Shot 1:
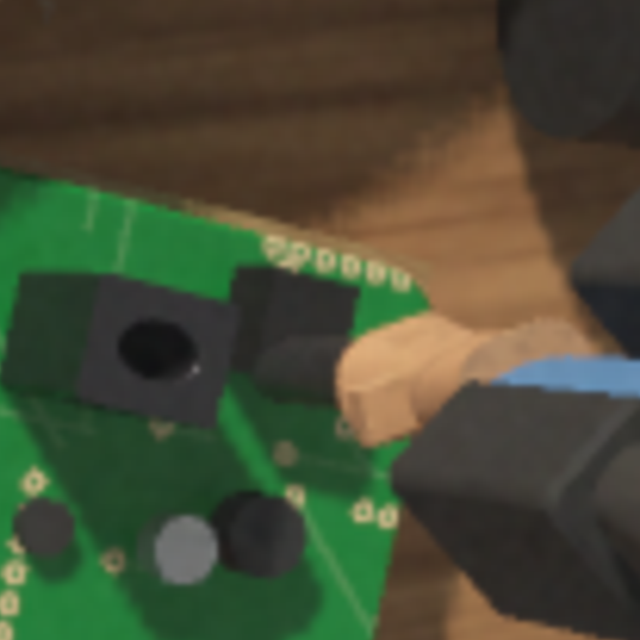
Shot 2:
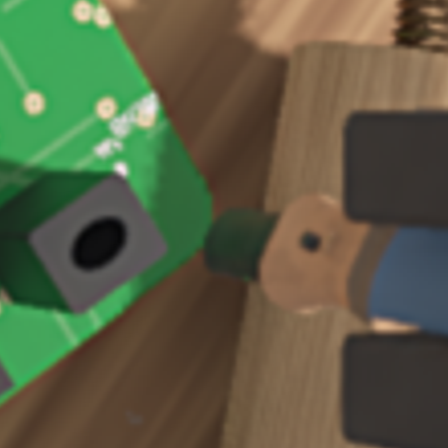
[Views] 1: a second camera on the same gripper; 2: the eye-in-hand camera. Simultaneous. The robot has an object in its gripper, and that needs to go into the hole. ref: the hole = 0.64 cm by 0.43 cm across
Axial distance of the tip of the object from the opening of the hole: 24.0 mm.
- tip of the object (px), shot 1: [289, 370]
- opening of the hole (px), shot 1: [159, 351]
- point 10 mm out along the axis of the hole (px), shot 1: [218, 356]
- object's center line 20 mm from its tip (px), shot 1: [451, 382]
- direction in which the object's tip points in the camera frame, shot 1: [-0.46, -0.05, 0.89]
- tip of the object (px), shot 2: [225, 240]
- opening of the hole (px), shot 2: [99, 243]
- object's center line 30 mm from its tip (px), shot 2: [407, 269]
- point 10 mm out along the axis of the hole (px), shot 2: [145, 248]
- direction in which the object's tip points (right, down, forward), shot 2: [-0.40, -0.09, 0.91]
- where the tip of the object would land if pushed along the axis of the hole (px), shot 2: [107, 230]
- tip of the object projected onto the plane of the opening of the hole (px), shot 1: [141, 355]
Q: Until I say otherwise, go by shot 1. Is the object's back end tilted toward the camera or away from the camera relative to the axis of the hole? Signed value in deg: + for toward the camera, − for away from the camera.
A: -2
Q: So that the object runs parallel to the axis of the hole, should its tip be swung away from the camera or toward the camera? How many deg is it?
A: away, 2°
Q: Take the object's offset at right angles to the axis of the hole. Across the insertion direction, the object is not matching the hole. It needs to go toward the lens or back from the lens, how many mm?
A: Back from the lens, 1.4 mm.
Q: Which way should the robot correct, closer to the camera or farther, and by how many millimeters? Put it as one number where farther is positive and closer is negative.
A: +1.4 mm
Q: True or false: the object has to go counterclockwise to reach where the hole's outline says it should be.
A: False.
